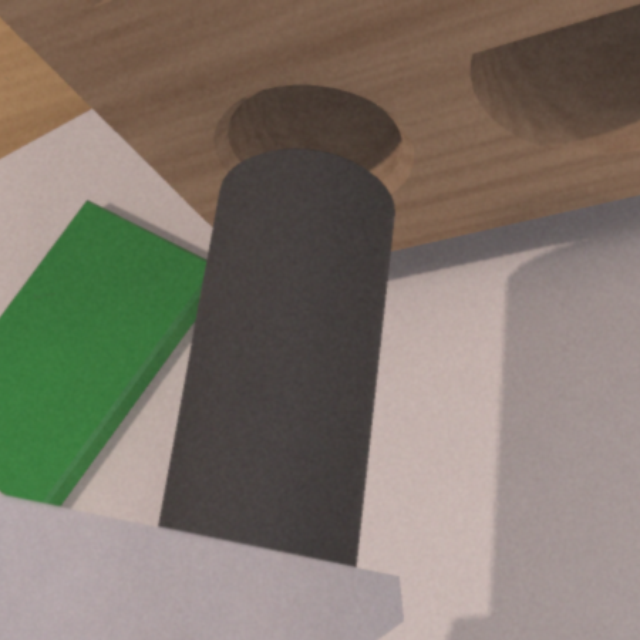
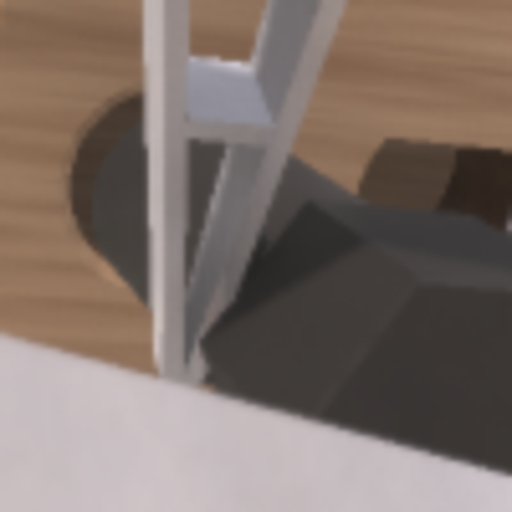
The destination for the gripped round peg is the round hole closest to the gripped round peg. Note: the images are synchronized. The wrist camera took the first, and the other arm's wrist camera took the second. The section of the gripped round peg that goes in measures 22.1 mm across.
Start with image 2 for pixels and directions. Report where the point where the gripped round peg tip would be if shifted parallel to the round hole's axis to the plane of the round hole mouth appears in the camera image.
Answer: (168, 187)
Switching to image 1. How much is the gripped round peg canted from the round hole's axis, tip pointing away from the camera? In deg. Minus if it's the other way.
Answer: 0
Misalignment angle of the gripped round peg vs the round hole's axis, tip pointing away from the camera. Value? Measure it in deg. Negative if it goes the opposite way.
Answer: 0
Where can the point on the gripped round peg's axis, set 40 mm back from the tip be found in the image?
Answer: (265, 489)
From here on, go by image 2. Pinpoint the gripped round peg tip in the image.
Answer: (185, 202)
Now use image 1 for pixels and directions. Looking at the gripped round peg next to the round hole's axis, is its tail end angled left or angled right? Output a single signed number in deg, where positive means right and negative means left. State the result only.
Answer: -1
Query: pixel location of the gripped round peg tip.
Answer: (307, 198)
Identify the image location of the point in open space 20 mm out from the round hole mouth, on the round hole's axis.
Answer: (295, 283)
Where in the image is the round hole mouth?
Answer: (313, 151)
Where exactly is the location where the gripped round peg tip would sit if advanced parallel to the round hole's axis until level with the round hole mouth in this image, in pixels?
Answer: (314, 151)
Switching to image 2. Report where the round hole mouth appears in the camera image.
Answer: (168, 187)
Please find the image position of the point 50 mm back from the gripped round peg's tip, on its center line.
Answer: (331, 325)
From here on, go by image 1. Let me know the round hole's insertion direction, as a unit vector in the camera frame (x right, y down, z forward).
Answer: [0.12, -0.87, 0.47]
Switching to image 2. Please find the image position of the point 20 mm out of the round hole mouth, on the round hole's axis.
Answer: (216, 229)
